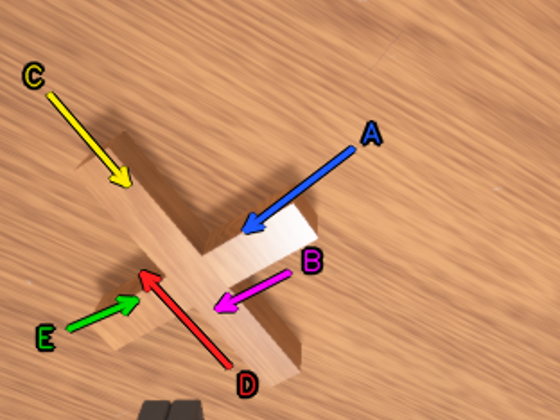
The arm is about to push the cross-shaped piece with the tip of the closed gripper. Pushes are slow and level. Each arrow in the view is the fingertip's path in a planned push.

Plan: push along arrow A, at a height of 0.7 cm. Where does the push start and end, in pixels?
From (352, 149) to (246, 229)

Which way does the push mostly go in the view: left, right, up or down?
left

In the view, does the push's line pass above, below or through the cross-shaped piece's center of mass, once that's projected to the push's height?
Through it

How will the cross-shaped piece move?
It slides along with almost no turn.
